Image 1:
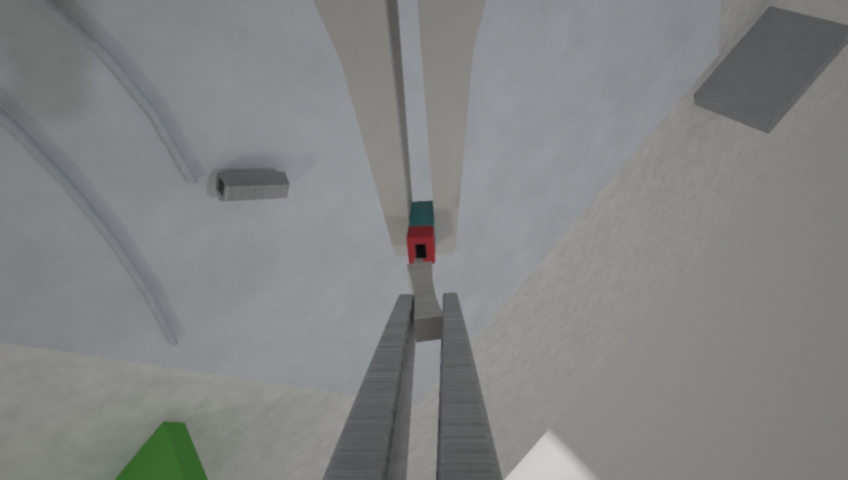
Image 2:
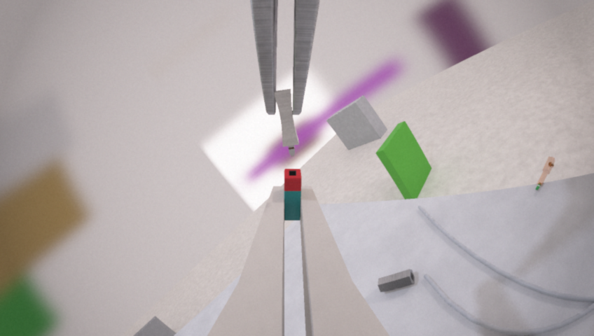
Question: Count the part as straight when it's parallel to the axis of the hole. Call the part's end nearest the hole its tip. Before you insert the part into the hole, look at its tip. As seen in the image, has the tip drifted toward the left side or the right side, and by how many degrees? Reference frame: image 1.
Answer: The left side, 9 degrees

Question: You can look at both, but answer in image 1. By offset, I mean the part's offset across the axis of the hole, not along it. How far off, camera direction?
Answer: 3 mm too close to the camera.

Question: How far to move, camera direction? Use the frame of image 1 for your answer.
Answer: 3 mm away from the camera.

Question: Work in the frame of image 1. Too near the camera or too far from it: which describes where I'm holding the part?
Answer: Too near the camera.
